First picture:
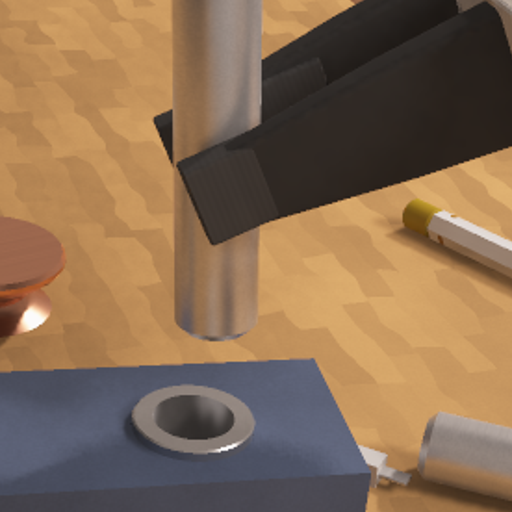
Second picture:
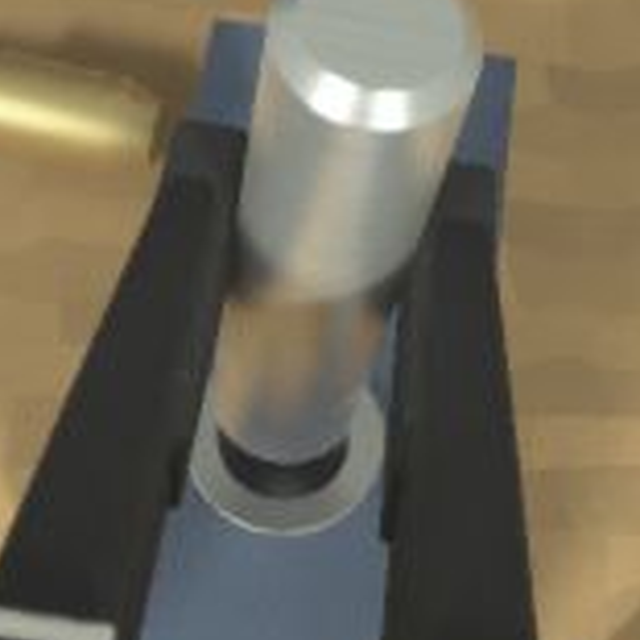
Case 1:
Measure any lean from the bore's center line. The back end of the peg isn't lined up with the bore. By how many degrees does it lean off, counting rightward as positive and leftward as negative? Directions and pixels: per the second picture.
+6°
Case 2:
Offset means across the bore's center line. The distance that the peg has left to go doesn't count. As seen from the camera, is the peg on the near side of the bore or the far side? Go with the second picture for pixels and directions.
near
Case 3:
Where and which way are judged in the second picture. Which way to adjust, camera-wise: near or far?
Far.
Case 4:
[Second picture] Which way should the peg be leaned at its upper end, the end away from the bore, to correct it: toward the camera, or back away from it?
Toward the camera
